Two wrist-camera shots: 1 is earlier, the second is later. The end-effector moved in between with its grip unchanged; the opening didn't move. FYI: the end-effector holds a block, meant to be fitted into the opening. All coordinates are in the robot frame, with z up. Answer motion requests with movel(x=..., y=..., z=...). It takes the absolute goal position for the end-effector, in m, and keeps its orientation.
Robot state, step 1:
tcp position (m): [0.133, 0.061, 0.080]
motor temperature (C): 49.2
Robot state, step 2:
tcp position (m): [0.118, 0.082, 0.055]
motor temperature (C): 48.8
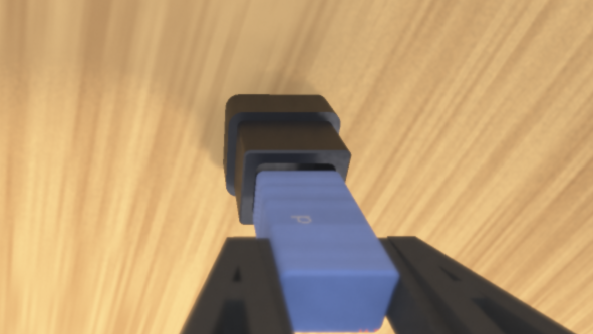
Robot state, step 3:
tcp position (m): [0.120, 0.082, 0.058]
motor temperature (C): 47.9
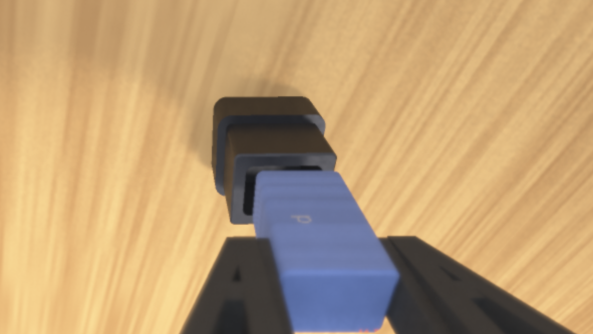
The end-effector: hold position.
movel(x=0.120, y=0.082, z=0.058)
